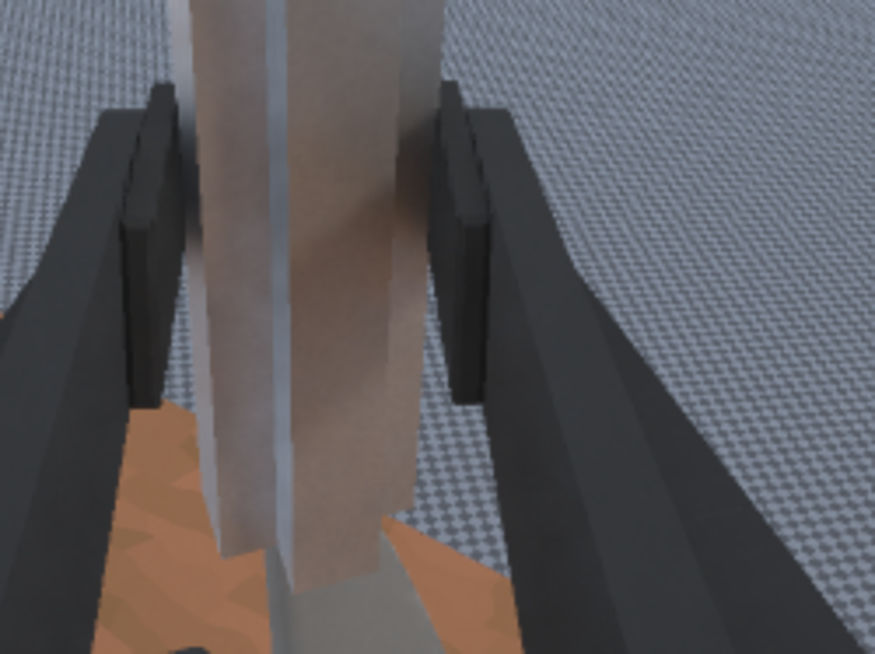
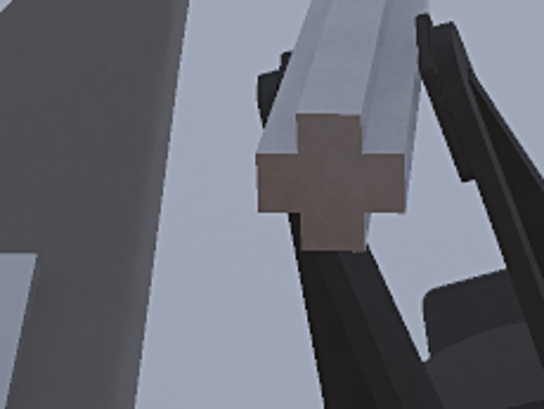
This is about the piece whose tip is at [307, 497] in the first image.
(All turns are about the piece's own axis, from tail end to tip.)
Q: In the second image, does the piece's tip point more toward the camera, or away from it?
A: Toward

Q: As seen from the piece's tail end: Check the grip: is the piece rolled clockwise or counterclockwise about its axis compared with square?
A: Counterclockwise
